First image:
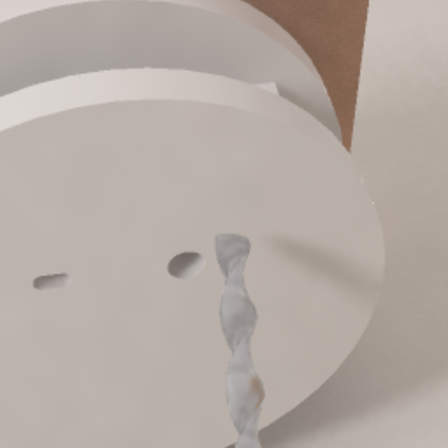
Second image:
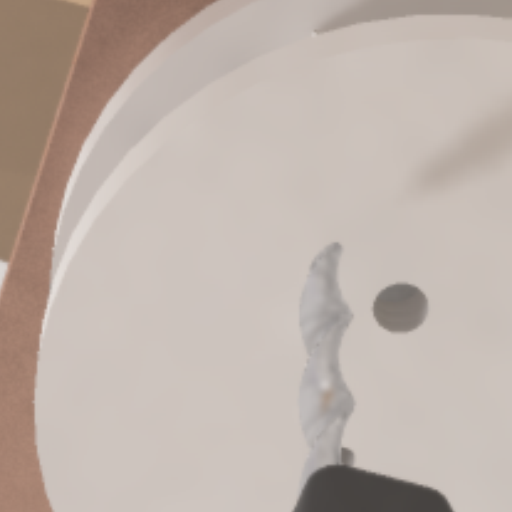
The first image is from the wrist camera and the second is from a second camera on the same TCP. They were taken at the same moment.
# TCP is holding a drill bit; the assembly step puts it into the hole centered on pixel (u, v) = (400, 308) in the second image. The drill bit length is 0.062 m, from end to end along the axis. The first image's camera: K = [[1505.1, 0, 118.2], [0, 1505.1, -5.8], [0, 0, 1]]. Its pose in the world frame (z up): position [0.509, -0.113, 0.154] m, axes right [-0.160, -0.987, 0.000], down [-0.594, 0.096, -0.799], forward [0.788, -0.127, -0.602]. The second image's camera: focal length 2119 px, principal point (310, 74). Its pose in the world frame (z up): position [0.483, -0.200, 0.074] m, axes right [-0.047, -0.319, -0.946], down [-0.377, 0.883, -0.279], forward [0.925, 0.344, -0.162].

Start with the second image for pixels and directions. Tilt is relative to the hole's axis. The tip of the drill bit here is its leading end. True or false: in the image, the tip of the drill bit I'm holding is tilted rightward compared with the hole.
True
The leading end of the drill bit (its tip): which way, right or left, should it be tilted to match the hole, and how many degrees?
Left, 4°
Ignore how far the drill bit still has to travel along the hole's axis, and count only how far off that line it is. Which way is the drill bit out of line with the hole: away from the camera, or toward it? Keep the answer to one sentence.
It is out of line toward the camera.
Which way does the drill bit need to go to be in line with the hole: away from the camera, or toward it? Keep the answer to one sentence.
It needs to go away from the camera.
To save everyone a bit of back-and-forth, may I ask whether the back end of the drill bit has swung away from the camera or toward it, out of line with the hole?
Away
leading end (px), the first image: (232, 239)
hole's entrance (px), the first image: (186, 265)
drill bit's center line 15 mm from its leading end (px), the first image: (242, 362)
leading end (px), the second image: (325, 261)
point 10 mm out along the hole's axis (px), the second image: (414, 381)
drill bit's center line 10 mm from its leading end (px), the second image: (326, 355)
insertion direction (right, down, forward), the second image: [-0.05, -0.38, 0.92]
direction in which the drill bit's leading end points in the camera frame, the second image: [0.00, -0.51, 0.86]
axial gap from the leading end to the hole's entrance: 3.7 mm
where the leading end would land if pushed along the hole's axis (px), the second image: (322, 236)
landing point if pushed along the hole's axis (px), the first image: (224, 212)
